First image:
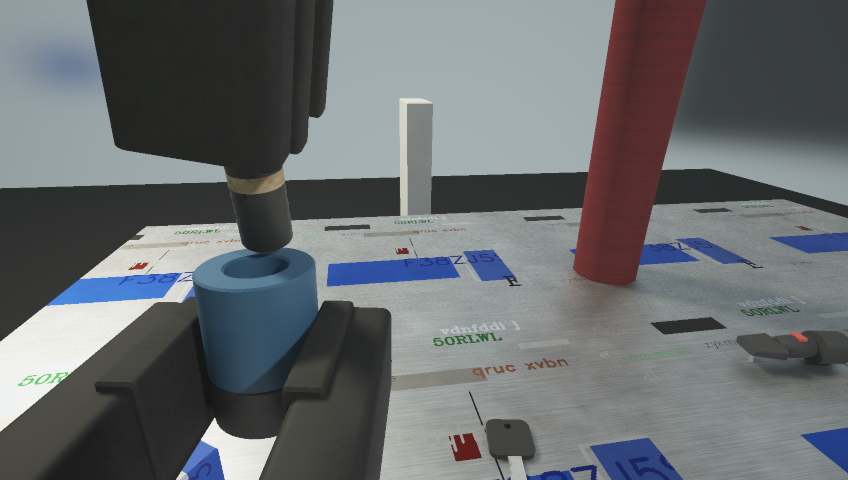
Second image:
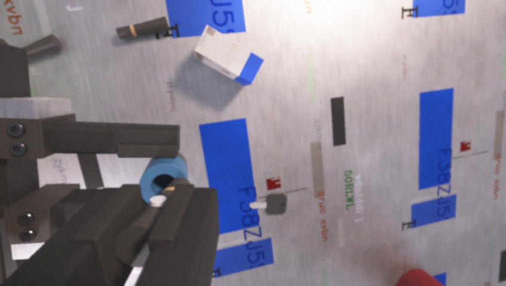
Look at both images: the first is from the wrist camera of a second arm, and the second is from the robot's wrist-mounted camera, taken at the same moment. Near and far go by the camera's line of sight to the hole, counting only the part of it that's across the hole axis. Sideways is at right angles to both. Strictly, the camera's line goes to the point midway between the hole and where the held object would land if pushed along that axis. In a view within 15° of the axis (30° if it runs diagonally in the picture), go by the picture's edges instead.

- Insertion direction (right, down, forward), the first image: [-0.03, 0.95, 0.32]
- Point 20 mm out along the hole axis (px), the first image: (244,157)
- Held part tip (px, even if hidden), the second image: (181,187)
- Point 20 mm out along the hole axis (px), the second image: (159,204)

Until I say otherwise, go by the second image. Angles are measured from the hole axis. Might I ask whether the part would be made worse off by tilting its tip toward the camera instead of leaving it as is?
Yes

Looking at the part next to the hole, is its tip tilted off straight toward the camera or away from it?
Its tip is tilted off toward the camera.

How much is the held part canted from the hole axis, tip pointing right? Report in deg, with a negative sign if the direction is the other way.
14

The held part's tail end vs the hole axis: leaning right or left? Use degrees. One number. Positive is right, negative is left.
-14
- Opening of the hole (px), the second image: (164,186)
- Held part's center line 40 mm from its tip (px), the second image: (145,236)
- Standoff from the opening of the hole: 2.6 mm
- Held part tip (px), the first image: (268,239)
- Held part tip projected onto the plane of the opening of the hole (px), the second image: (181,185)
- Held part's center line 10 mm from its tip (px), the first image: (259,194)
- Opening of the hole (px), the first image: (256,265)
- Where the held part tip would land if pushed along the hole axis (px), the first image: (269,251)
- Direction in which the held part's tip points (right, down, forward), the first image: [-0.04, 0.84, 0.54]

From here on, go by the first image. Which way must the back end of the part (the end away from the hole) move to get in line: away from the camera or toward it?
Away from the camera

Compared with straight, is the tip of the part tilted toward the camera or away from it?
The tip is tilted 13° away from the camera.
